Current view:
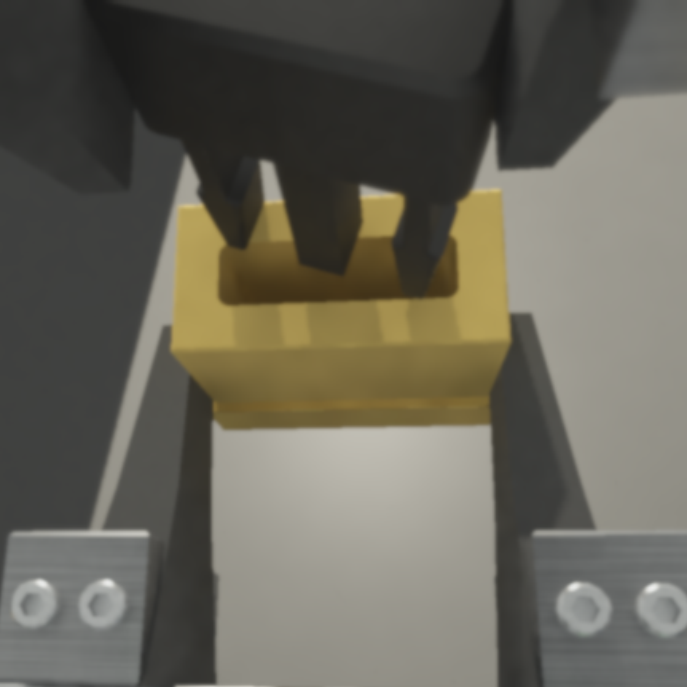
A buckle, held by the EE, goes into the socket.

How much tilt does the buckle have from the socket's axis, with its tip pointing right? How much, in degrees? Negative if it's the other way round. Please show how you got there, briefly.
Tip at (331, 245)
30 mm back along its center line: (308, 103)
If it were straight, that would be at (307, 110)
The difference has a component of 2.2 px right
At about 10.83 px/mm, that's 2.2 / 10.83 = 0.2 mm
Its rear end leans asin(0.2 / 30) = 0° that way
=> 0

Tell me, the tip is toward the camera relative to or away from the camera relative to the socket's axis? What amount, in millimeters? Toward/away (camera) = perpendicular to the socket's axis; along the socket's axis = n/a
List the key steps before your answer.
Tip at (331, 245), socket at (336, 269)
Gap along the axis ≈ 0.3 mm
Pushed straight in, it lands at (331, 246)
Its miss has a component of 24.1 px away from the camera
Scale that way ≈ 7.3 px/mm
Offset = 24.1 / 7.3 = 3.3 mm
=> Away, 3.3 mm

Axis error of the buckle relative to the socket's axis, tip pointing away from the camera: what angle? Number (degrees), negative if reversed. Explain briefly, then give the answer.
If it were straight, the buckle would be seen about 25° from end-on
It's seen about 26° from end-on
Its rear end leans 26 - 25 = 1° away from the camera, so its tip points toward the camera
=> -1

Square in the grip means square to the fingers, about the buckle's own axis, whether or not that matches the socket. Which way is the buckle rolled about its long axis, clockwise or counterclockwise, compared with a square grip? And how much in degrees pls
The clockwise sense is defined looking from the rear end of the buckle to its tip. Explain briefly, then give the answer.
Across its tip, its midline runs from (235, 219) to (433, 272)
Square in the fingers, that would run from (228, 249) to (437, 240)
So it's rolled about 19° clockwise
=> Clockwise, 19°

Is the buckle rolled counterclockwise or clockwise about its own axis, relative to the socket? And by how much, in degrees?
Clockwise, 19°

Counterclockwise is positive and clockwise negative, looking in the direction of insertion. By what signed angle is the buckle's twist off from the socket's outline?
-19°

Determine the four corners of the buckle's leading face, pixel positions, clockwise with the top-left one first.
(245, 193), (442, 244), (423, 300), (224, 245)

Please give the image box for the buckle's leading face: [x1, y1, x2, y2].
[224, 193, 442, 300]

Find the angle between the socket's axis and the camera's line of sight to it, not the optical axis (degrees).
23°

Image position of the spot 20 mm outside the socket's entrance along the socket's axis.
(322, 194)
